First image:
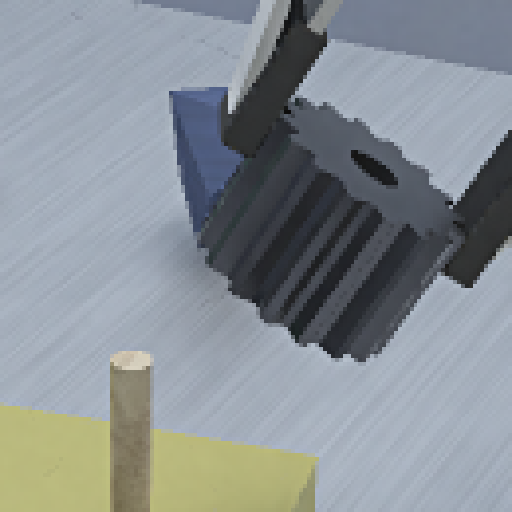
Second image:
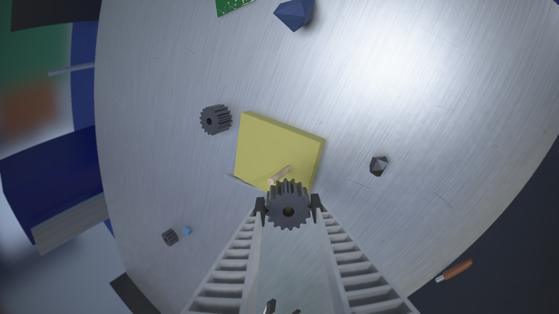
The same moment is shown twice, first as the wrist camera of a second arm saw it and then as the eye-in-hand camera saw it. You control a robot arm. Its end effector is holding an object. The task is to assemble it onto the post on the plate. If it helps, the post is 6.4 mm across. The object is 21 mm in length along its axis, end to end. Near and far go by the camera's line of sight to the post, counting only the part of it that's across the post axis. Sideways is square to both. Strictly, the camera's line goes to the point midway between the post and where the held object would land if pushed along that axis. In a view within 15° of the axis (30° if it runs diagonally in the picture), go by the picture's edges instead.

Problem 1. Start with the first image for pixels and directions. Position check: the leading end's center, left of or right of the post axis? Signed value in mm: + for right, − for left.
23

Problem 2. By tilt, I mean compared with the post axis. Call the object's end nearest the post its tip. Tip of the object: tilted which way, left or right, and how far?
30° to the left

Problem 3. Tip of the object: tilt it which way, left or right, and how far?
30° to the right

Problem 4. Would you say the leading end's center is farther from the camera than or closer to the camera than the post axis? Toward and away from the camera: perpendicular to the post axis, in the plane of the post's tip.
Closer

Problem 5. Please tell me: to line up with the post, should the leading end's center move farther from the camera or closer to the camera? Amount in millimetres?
Farther, 2 mm

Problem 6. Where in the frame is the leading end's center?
[290, 289]

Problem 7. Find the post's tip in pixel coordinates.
[131, 360]

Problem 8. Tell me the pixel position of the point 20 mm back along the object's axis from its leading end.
[368, 177]

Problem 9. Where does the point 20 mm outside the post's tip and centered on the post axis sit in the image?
[131, 236]

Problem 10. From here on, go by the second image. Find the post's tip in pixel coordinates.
[270, 181]

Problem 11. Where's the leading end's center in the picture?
[287, 197]

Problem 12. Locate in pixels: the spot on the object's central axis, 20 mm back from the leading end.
[288, 210]

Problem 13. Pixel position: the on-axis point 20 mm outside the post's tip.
[257, 191]

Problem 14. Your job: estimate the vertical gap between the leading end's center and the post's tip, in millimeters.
13 mm

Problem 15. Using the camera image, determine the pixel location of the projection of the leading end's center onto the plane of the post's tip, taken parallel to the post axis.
[295, 189]

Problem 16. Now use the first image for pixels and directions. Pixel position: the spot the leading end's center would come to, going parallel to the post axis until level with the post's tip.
[284, 371]
